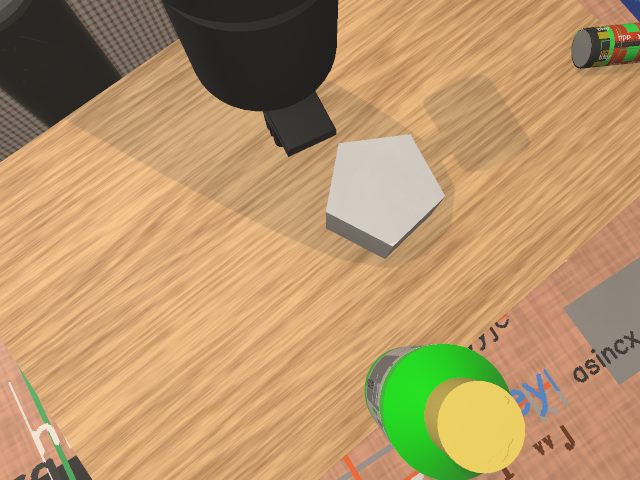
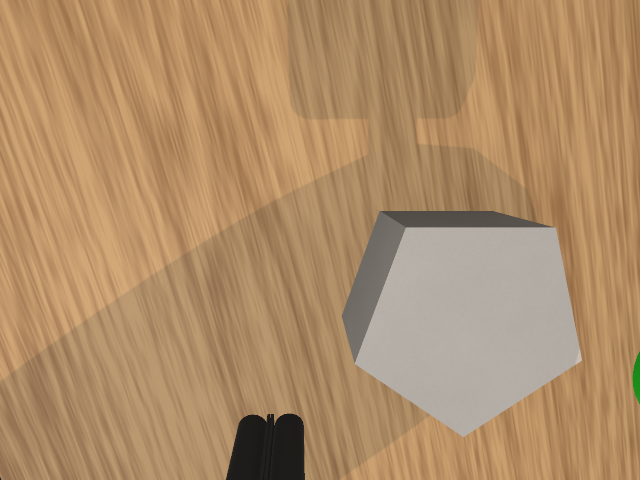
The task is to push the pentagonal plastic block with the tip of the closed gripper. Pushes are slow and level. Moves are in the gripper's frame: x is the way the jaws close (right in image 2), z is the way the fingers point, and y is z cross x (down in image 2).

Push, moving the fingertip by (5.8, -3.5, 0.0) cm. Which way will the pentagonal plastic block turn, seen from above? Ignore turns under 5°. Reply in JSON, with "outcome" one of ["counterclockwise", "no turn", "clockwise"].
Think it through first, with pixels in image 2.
The push goes from (271, 432) to (454, 326).
In image 2, it goes mostly right.
The center of mass is at (449, 304). Projected to the push's height, it's at (464, 318).
The push's line passes through the center of mass.
Pushing right, through the center of mass, slides it with almost no turn.
Answer: {"outcome": "no turn"}
